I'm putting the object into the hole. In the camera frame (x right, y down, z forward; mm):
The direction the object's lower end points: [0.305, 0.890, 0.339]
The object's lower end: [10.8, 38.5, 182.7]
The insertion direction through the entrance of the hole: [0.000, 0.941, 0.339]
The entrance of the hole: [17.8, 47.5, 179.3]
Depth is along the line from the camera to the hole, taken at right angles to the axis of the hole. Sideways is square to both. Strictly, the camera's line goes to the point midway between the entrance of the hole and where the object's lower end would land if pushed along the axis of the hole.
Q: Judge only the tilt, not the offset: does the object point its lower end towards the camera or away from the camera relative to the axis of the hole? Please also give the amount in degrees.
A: Away, 3°
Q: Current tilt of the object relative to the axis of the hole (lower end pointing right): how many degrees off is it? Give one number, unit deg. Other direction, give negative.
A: 18
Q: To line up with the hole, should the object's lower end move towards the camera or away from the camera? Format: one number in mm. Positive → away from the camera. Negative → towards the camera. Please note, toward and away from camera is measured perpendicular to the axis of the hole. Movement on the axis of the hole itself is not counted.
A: -5.6
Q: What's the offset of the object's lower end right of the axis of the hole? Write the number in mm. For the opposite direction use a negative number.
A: -7.6
